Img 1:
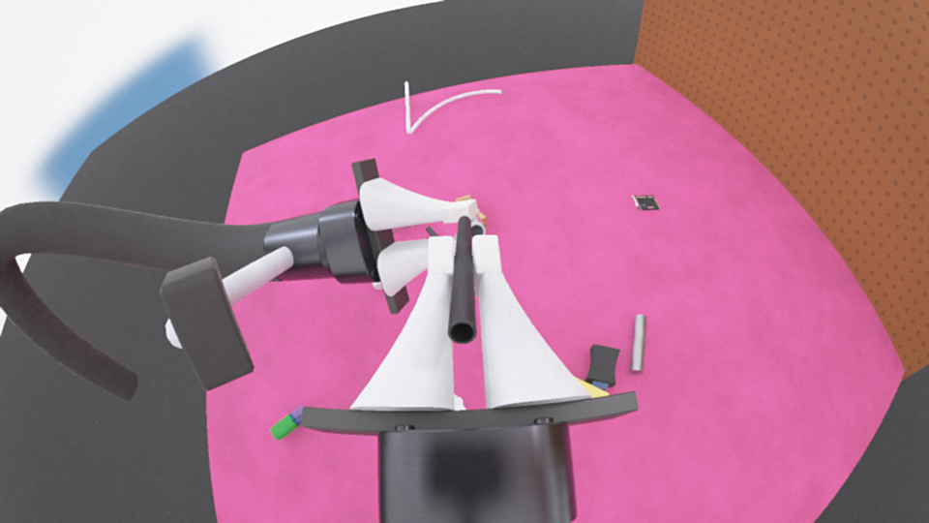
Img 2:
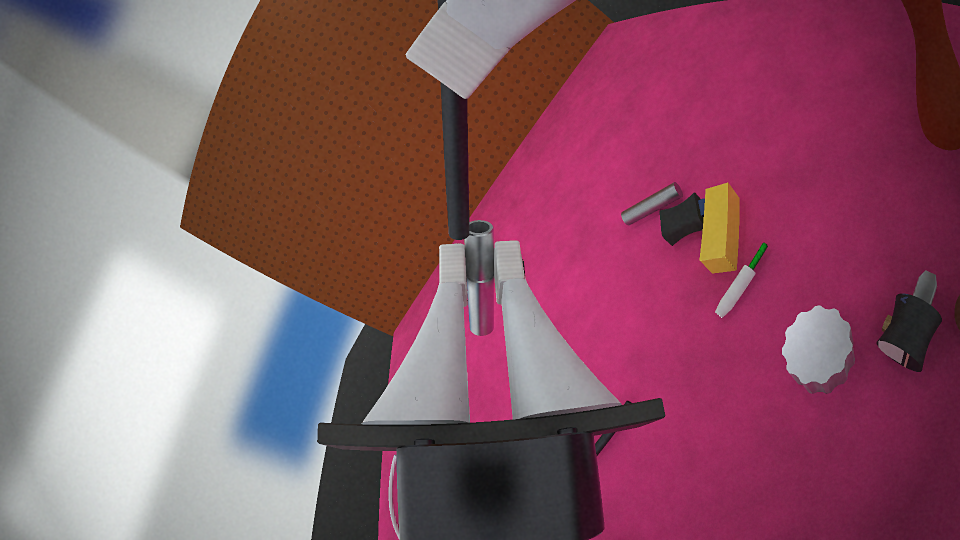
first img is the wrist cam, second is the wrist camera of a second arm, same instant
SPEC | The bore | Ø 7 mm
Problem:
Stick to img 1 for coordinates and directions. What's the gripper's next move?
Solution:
Tilt the grasped tube's rear end 4° to the right, pivoting on its tip. Move the grasped tube 6.1 mm to the right and 5.2 mm toward the bottom of the picture. Then push it straight in.
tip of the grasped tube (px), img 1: (464, 221)
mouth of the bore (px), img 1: (476, 231)
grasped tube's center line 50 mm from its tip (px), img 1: (463, 255)
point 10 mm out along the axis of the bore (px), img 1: (478, 236)
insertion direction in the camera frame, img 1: [-0.06, -0.31, 0.95]
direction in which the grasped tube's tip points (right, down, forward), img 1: [0.01, -0.34, 0.94]
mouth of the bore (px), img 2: (478, 227)
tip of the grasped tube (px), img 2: (459, 233)
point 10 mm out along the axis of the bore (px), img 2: (477, 199)
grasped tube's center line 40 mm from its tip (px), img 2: (454, 105)
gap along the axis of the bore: 1.1 mm
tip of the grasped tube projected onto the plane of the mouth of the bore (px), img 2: (459, 236)
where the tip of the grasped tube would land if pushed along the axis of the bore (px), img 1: (464, 221)
